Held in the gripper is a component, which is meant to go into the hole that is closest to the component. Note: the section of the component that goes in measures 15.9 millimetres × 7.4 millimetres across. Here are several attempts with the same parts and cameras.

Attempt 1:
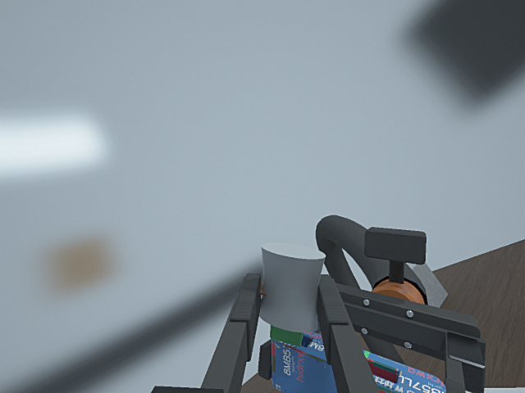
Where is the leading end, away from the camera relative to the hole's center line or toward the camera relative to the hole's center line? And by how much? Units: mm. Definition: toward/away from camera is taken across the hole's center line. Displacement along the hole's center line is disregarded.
8 mm toward
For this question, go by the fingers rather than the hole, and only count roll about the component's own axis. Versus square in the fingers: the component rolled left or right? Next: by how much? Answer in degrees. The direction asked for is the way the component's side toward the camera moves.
14° left
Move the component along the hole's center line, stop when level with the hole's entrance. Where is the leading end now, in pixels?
(286, 346)

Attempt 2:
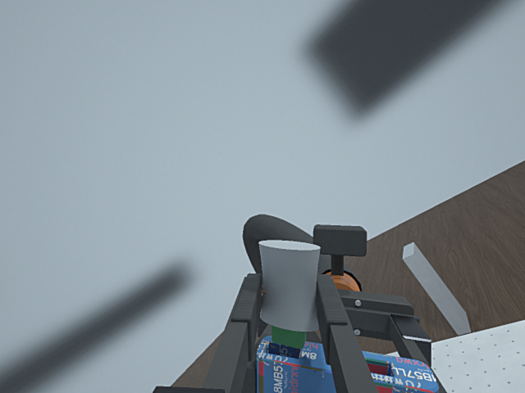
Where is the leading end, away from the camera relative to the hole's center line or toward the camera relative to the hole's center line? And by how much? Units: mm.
0 mm
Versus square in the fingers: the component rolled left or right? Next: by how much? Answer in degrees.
17° left
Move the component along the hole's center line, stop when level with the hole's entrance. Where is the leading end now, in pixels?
(288, 349)

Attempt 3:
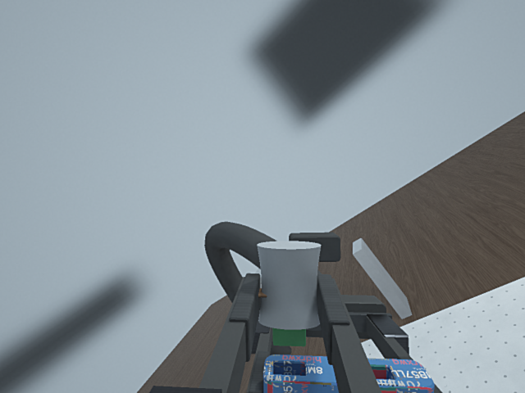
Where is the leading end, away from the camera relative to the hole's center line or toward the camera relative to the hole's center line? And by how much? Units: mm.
0 mm
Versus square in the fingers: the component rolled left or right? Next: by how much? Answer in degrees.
0°
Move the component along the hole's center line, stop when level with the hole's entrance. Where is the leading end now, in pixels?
(289, 367)

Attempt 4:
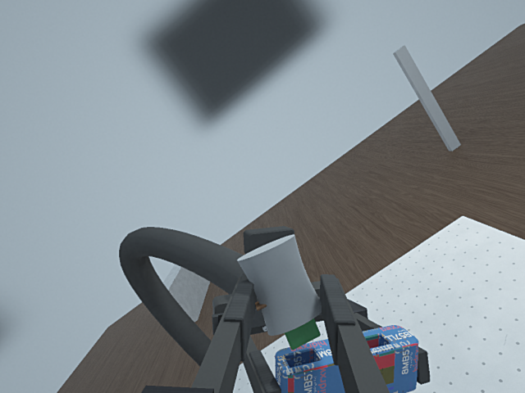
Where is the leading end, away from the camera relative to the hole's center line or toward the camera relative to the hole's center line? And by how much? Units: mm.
2 mm toward
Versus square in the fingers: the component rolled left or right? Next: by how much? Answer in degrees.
13° right
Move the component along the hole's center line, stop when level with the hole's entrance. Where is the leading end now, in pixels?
(304, 360)

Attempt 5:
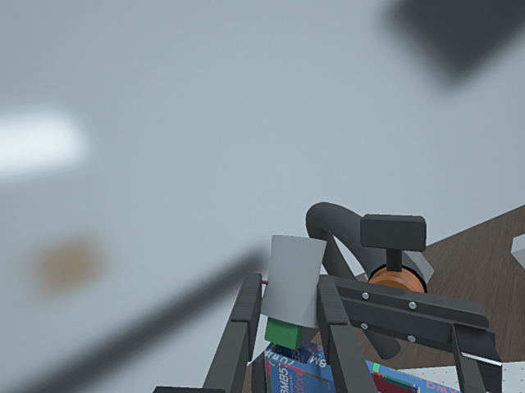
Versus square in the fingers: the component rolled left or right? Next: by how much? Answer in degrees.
25° left
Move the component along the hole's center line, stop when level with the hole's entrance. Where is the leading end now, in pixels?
(282, 351)
